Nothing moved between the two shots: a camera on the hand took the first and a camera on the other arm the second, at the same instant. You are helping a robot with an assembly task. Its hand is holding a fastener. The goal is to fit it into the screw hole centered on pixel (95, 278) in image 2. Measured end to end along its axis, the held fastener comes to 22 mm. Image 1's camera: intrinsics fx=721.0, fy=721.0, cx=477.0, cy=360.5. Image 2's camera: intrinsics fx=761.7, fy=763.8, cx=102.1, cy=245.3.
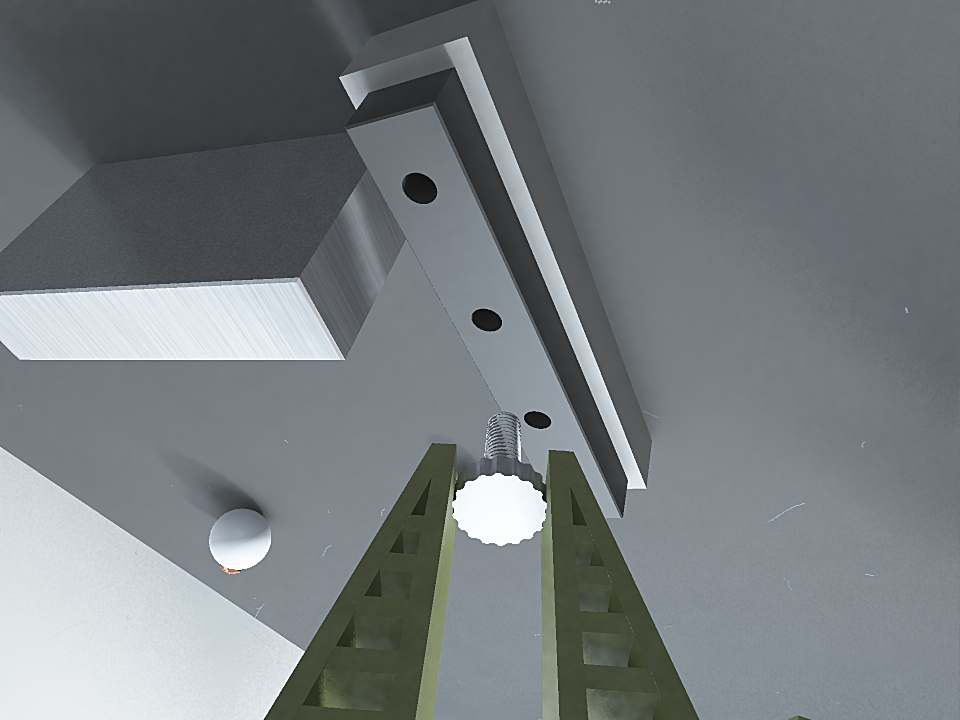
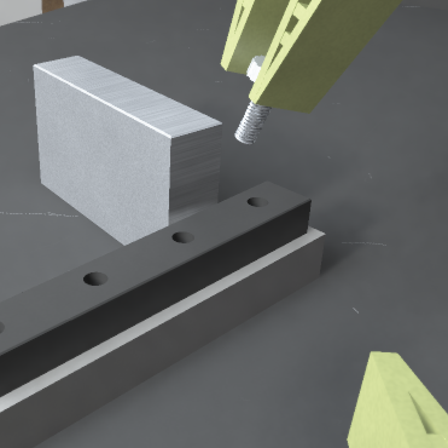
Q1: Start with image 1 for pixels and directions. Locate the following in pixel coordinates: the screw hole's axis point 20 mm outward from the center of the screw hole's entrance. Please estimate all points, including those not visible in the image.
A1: (520, 486)

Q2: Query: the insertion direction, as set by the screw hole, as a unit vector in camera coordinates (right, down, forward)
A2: [0.25, -0.73, 0.64]

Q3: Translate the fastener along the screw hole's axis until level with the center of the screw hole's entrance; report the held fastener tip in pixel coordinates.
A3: (543, 289)

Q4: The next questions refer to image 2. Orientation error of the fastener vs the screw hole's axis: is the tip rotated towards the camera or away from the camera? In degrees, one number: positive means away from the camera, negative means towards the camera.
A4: 3

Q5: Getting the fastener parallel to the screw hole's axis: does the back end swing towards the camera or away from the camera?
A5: Away

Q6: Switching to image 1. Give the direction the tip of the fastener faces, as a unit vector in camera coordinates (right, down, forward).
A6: [0.06, -0.52, 0.85]

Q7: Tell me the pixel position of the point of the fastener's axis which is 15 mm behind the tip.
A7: (501, 481)

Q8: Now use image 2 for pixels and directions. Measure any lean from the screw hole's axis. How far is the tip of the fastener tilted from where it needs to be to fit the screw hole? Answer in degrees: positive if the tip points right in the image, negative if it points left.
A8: -20°

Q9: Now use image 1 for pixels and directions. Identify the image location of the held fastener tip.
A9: (504, 424)

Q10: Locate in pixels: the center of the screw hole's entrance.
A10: (537, 420)

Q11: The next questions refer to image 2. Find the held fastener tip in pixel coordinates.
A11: (244, 139)

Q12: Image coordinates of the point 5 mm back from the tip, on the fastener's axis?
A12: (251, 123)

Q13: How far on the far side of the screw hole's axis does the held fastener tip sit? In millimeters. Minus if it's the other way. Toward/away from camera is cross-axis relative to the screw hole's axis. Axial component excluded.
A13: 18.2

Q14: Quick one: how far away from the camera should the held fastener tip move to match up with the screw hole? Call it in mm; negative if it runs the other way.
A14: -18.2

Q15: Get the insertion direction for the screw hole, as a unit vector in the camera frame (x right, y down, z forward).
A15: [0.02, 0.86, 0.51]

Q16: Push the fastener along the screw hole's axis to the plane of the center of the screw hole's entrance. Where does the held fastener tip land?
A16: (235, 249)

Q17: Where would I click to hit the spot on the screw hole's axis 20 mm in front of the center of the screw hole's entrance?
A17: (93, 216)

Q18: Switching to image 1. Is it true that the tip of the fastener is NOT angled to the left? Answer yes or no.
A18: no

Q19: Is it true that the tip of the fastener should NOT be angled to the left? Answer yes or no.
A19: yes
